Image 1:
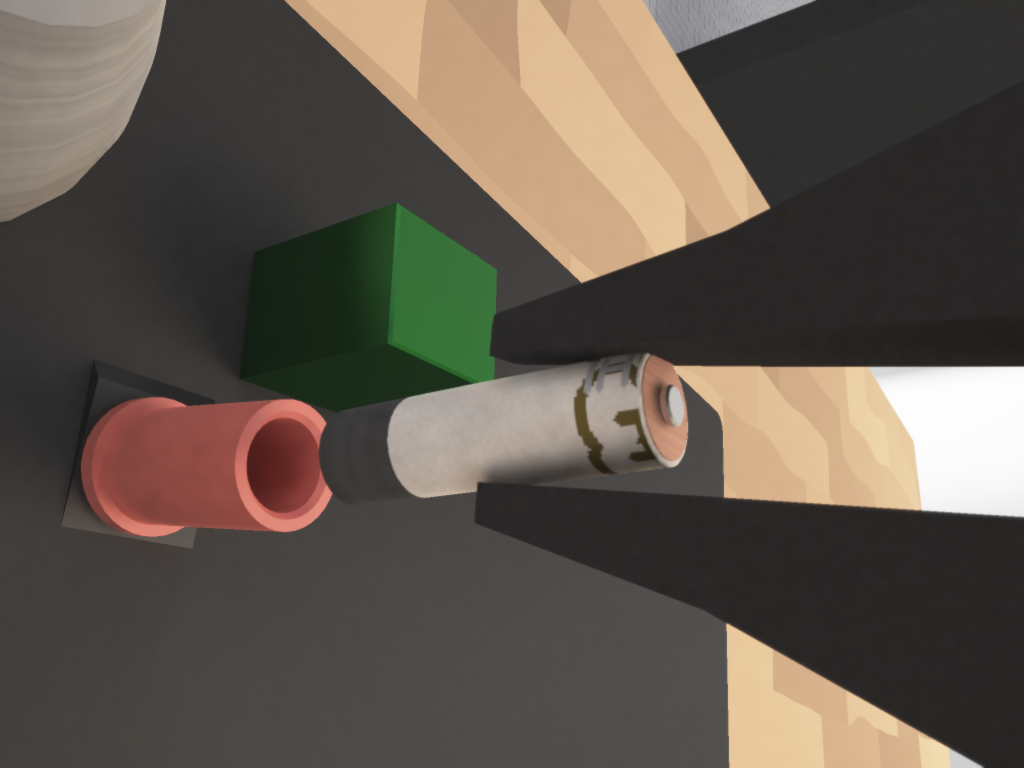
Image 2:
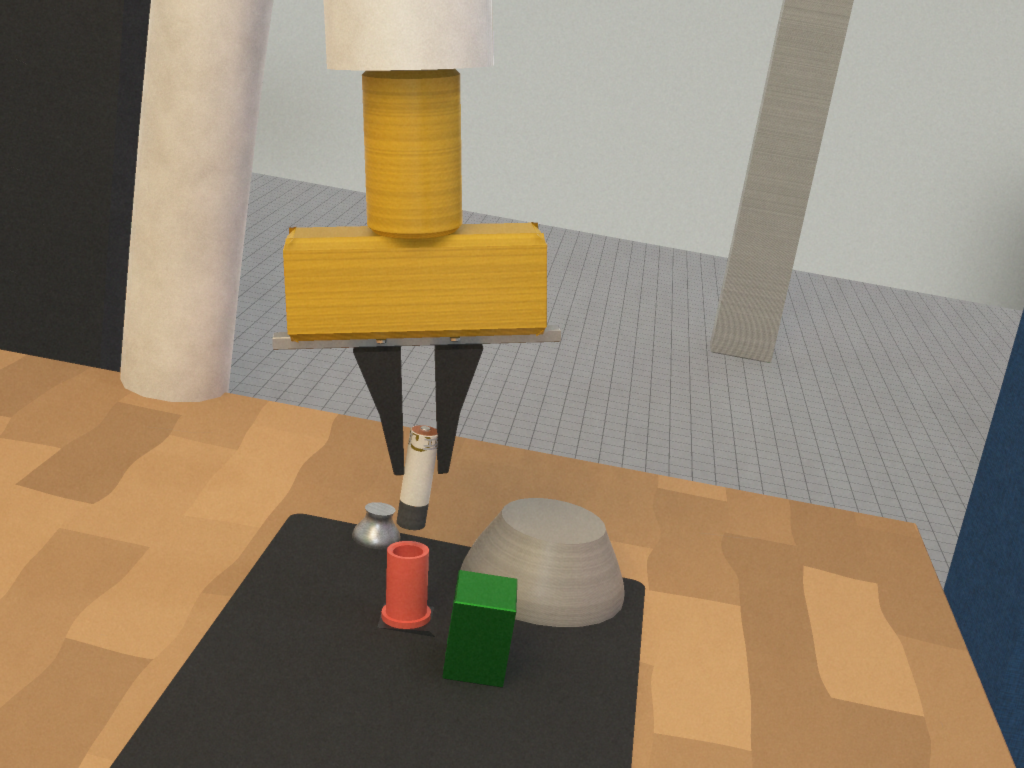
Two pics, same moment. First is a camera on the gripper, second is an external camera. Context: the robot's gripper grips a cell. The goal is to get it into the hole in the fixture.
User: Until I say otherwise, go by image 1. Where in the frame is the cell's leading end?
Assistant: (352, 457)
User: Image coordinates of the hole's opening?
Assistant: (289, 465)
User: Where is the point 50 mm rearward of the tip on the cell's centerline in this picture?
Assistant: (666, 406)
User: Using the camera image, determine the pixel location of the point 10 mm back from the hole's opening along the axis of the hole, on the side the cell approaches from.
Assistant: (335, 464)
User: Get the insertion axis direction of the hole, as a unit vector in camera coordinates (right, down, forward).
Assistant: [-0.83, 0.05, 0.55]
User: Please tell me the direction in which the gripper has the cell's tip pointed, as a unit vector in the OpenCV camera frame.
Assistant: [-0.84, 0.16, 0.52]
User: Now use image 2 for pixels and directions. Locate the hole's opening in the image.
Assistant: (408, 549)
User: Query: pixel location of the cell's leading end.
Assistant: (410, 524)
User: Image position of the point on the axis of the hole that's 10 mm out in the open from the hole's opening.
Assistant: (408, 531)
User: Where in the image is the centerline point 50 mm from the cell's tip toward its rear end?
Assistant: (425, 430)
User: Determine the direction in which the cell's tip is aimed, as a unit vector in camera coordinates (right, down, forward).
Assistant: [-0.16, 0.93, 0.32]
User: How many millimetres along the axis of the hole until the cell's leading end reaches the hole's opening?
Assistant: 14 mm
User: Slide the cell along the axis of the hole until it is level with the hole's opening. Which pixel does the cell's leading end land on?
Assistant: (410, 549)
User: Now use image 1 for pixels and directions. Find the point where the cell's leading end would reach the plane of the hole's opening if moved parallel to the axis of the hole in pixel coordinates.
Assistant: (288, 458)
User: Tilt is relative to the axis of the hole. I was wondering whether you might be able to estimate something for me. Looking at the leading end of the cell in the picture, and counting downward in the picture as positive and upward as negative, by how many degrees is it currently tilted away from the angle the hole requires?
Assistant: +6°
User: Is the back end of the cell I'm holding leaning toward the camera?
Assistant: No.
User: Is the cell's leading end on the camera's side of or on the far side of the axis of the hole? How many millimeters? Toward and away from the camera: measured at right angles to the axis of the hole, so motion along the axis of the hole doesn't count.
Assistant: 0 mm
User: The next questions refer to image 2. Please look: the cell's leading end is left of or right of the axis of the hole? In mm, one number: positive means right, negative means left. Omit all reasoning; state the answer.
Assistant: 1
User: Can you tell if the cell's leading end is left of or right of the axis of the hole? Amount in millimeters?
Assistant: Right, 1 mm
